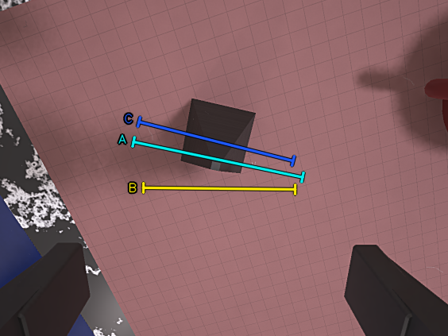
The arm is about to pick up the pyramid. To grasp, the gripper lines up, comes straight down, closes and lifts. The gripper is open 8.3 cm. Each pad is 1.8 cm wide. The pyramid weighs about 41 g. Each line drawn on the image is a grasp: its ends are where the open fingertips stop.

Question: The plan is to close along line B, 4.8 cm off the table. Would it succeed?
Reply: No.
